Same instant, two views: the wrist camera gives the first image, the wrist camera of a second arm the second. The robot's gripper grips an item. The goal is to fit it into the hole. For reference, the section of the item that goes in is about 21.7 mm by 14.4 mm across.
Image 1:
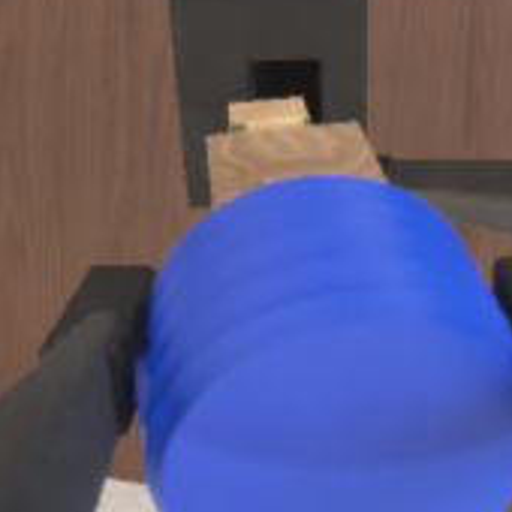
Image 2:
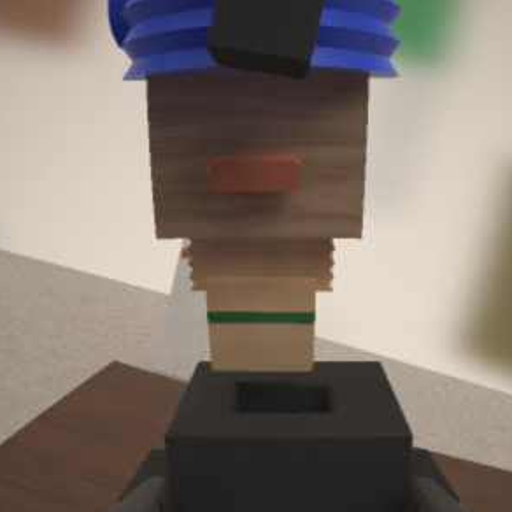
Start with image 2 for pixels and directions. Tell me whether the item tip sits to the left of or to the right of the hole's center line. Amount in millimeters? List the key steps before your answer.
Tip at (263, 355), hole at (282, 396)
Gap along the axis ≈ 8.6 mm
Pushed straight in, it lands at (264, 390)
Its miss has a component of 17.8 px to the left
Scale that way ≈ 4.37 px/mm
Offset = 17.8 / 4.37 = 4.1 mm
So: 4.1 mm left
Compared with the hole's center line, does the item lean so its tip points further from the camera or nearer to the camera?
further
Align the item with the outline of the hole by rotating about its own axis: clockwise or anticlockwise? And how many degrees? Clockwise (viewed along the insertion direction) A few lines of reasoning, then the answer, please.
Across its tip, its midline runs from (218, 355) to (309, 355)
Matched to the hole, that would run from (218, 355) to (309, 355)
So it's rolled about 0°
So: 0 deg
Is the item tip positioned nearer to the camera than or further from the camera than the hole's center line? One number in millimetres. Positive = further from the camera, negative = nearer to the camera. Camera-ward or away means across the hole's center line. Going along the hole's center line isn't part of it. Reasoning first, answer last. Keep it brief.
Image 2: tip at (263, 355), hole at (282, 396)
Image 1: tip at (267, 148), hole at (285, 111)
Let g be the gap along the axis, d the offset away from image 2's camera, and s the offset to the right in image 2
s ≈ -4.1 mm
In image 2 it looks 9.3 mm out along the axis: 0.9 g + 0.43 d + 0.01 s = 9.3
In image 1 it looks -3.1 mm across the axis (right is positive): -0.99 d - 0.15 s = -3.1
Solving: g = 8.6 mm, d = 3.8 mm
So: 3.8
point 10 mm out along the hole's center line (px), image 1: (283, 131)
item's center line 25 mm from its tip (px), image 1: (282, 209)
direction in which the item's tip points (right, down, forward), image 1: [-0.18, -0.37, 0.91]
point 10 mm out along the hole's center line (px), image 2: (282, 355)
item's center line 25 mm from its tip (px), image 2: (261, 248)
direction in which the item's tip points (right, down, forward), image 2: [-0.01, 0.87, 0.50]
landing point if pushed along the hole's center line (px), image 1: (269, 129)
